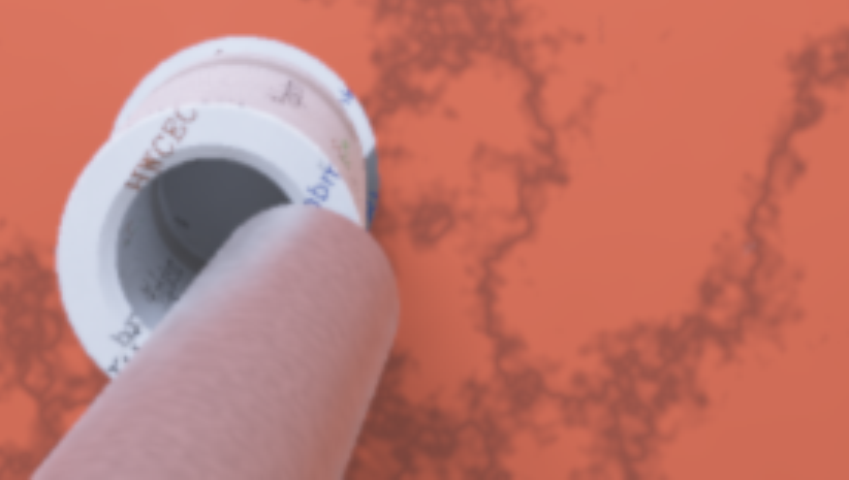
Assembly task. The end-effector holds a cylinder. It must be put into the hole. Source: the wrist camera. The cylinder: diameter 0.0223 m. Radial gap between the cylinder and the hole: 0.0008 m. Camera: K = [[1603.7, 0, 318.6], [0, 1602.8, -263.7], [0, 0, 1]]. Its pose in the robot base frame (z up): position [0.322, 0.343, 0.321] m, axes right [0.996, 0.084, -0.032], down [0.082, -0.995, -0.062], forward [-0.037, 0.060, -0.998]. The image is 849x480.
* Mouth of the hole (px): [210, 259]
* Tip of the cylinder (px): [303, 301]
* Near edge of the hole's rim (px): [235, 163]
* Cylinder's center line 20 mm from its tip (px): [268, 361]
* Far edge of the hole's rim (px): [185, 356]
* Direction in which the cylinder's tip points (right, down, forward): [0.17, 0.04, 0.98]
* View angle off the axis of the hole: 16°
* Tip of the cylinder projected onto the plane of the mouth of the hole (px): [307, 277]

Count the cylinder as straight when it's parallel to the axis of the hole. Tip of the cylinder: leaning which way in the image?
Right

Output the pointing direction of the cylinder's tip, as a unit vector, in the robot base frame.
[0.14, 0.04, -0.99]

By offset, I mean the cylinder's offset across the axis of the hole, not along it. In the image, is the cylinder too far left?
No

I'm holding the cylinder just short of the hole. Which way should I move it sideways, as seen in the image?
Left.

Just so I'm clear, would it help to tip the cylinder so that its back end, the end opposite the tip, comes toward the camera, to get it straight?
Yes

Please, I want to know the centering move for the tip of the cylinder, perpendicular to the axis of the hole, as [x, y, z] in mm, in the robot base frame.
[-12.0, 1.1, 0.0]
